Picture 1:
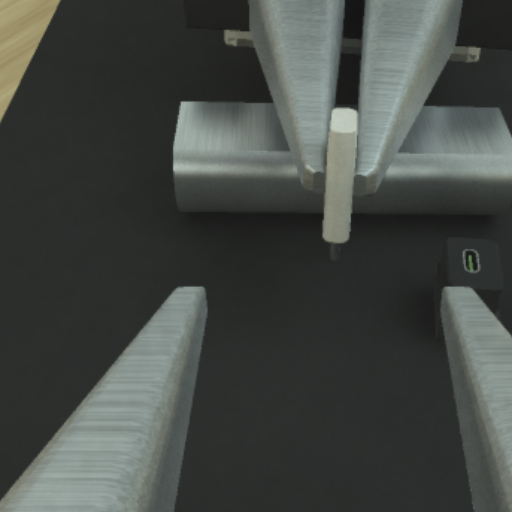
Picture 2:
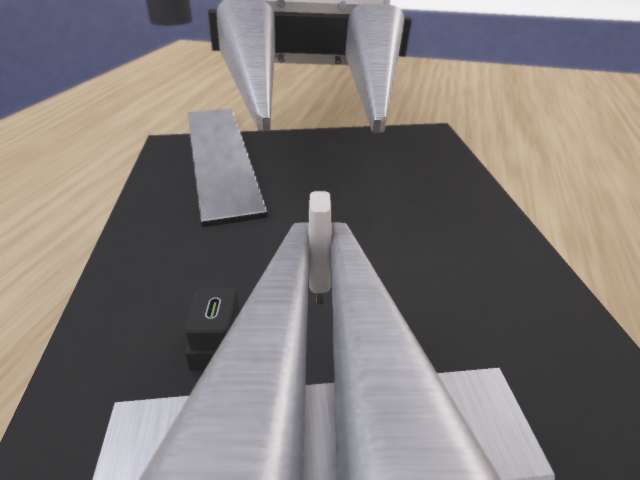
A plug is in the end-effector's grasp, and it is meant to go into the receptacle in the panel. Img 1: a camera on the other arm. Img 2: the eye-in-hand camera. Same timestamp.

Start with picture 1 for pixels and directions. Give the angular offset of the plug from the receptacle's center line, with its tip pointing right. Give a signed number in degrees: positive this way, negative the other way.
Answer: 0.0
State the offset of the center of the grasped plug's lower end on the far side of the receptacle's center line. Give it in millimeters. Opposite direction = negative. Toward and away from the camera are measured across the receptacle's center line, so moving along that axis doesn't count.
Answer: -6.4
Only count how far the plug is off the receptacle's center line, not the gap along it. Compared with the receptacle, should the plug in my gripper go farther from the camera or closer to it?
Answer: It should go farther from the camera.
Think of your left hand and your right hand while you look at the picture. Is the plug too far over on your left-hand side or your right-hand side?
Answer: It's too far over on the left-hand side.
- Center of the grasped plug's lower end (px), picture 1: (335, 251)
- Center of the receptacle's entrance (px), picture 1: (471, 260)
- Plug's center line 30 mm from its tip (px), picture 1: (342, 148)
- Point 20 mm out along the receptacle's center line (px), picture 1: (484, 196)
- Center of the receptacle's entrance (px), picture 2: (213, 307)
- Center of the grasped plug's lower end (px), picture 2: (319, 296)
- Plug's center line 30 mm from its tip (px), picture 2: (319, 222)
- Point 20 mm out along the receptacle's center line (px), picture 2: (204, 261)
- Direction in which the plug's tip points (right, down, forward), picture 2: [0.00, 0.81, 0.59]
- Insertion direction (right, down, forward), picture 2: [0.00, 0.81, 0.59]
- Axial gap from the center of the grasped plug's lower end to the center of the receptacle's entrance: 2.2 mm
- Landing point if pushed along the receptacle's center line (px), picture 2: (319, 301)
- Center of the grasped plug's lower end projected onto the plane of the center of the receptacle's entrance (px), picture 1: (334, 257)
